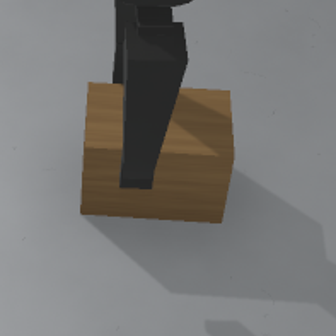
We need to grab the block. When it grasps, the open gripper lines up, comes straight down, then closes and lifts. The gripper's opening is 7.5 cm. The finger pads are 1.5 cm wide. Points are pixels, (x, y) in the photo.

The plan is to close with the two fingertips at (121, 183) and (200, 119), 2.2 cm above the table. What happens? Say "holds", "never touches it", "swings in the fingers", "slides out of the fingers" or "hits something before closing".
hits something before closing
